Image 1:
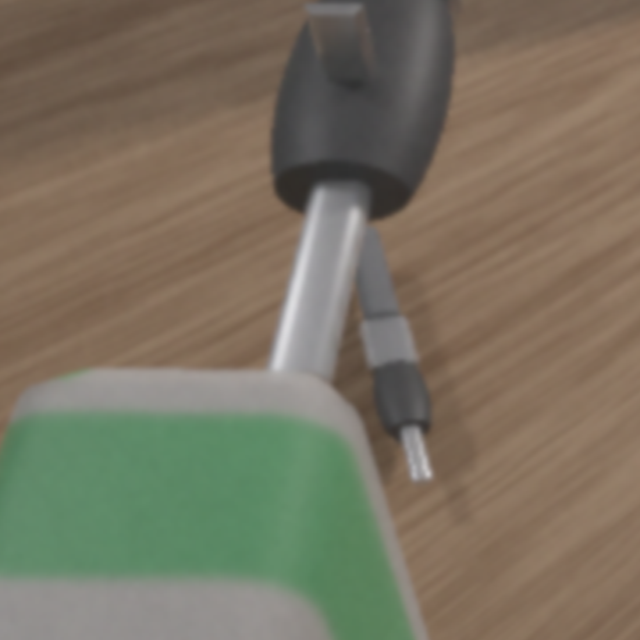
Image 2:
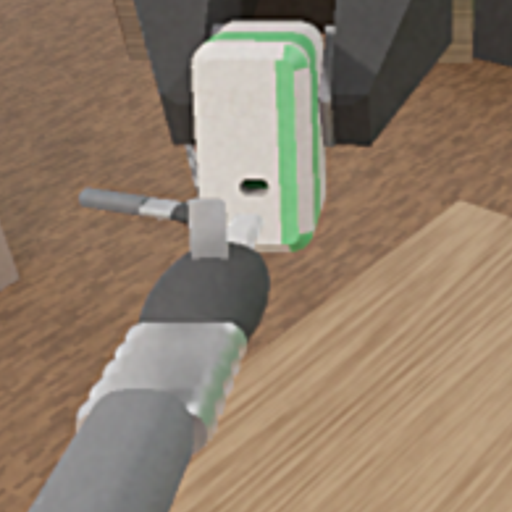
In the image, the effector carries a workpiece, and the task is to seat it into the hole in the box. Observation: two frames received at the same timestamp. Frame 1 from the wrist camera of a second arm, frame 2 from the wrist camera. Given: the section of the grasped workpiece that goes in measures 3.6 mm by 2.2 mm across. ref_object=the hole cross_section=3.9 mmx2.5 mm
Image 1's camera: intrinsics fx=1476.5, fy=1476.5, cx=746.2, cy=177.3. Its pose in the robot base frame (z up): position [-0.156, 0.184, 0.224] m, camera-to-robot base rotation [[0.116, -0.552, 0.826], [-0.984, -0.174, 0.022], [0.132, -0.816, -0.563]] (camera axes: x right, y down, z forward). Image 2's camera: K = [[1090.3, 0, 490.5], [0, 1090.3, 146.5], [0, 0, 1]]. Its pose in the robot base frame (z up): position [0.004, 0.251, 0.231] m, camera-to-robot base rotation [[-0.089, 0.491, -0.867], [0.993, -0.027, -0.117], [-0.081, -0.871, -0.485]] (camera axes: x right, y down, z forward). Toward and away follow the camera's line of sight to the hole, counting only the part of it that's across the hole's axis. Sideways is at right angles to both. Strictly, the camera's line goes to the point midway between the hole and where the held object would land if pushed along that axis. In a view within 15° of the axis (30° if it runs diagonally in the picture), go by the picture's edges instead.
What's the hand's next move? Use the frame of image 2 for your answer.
Shift the workpiece 0.13 cm left. Then slide it straight in.
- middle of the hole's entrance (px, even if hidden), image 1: (273, 556)
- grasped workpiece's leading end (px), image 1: (297, 382)
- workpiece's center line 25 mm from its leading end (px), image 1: (371, 69)
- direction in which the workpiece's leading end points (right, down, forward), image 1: [0.01, 0.74, -0.67]
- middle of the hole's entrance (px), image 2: (254, 187)
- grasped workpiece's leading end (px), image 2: (248, 222)
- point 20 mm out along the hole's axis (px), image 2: (223, 245)
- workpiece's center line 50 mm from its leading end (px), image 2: (129, 458)
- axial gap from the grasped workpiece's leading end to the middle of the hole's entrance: 1.09 cm
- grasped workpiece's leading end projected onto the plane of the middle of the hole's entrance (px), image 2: (263, 192)
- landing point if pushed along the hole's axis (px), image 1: (254, 562)

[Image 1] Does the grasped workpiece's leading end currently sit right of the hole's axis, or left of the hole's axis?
left
